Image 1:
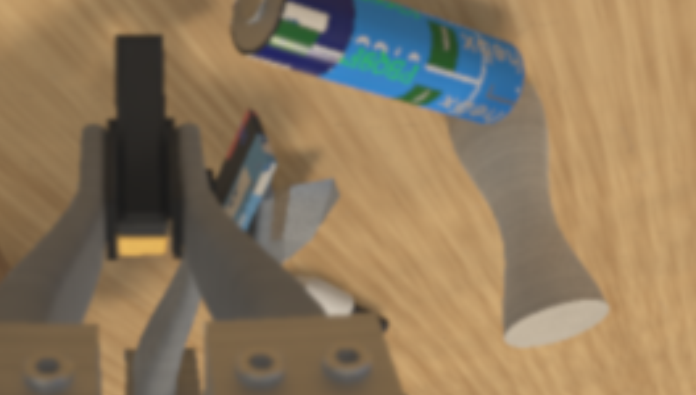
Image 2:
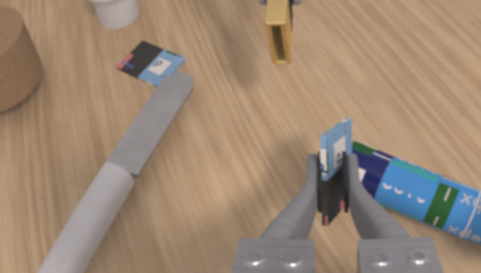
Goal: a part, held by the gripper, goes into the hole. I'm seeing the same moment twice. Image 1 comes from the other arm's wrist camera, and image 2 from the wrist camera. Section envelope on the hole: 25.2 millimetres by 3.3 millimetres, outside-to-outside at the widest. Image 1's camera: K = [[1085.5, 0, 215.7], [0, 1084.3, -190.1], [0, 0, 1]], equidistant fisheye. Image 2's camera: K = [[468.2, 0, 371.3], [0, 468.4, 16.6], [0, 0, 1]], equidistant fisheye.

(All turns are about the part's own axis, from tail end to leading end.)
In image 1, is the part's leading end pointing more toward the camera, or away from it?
toward
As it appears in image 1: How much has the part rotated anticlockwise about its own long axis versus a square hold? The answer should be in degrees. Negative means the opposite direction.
-22
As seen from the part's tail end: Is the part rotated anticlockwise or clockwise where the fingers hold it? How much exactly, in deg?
22° anticlockwise
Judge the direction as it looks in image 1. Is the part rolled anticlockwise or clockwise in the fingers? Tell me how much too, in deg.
22° clockwise
